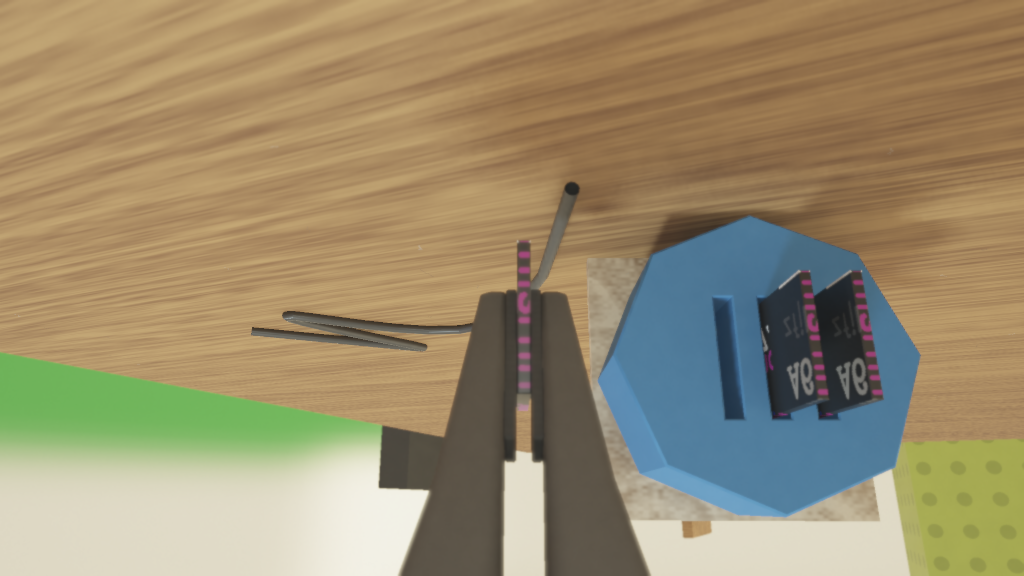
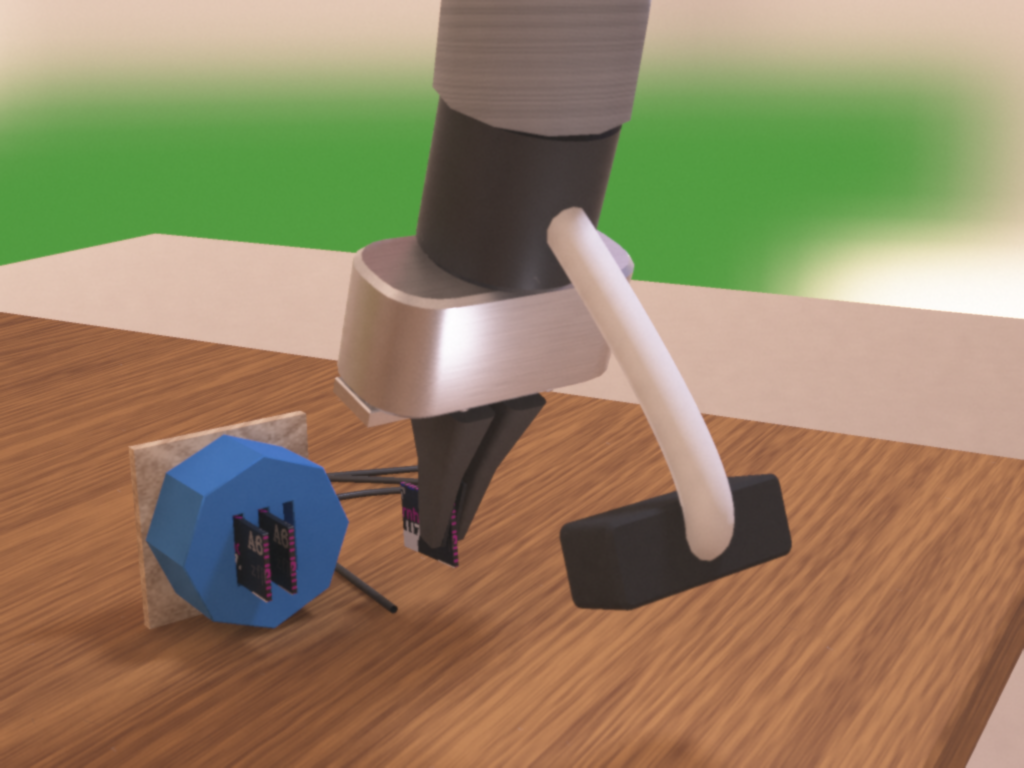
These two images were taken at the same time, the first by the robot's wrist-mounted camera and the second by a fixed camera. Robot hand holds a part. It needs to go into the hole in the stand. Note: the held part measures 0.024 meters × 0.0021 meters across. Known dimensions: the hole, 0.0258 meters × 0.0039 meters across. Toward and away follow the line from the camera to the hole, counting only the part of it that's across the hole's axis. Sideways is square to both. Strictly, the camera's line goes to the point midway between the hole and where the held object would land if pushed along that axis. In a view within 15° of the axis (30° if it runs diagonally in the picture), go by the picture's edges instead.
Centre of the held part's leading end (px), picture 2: [404, 513]
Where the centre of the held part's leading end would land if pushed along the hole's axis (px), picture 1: [522, 356]
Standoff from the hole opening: 6.5 mm
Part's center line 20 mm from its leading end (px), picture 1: [523, 330]
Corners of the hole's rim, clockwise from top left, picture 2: [283, 503], [293, 501], [297, 570], [287, 573]
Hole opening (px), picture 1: [728, 355]

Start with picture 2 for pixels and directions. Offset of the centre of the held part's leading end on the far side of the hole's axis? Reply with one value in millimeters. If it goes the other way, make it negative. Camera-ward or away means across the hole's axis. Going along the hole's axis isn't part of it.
33.9

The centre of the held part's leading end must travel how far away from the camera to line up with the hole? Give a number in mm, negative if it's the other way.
-33.9
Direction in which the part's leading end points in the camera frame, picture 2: [-0.60, -0.15, 0.78]
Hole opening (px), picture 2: [290, 537]
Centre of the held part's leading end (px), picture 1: [522, 349]

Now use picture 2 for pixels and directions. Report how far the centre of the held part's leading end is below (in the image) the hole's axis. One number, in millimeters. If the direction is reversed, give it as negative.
-26.5

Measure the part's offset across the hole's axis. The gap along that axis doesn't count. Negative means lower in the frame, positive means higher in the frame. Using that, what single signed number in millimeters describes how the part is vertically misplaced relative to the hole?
+26.5 mm
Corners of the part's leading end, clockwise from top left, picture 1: [517, 291], [527, 291], [527, 410], [516, 410]

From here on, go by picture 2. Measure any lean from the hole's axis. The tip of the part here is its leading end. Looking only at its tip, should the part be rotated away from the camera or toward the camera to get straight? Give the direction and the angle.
Toward the camera, 2°

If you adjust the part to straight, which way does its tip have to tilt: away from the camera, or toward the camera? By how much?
Toward the camera, 2 degrees
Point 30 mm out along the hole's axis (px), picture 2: [334, 563]
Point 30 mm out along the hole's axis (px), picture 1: [783, 316]

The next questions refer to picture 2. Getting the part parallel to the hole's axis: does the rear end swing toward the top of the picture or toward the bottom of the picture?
Down

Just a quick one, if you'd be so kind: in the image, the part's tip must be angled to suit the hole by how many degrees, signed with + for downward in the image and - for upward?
-2°
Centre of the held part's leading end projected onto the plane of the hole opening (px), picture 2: [394, 508]
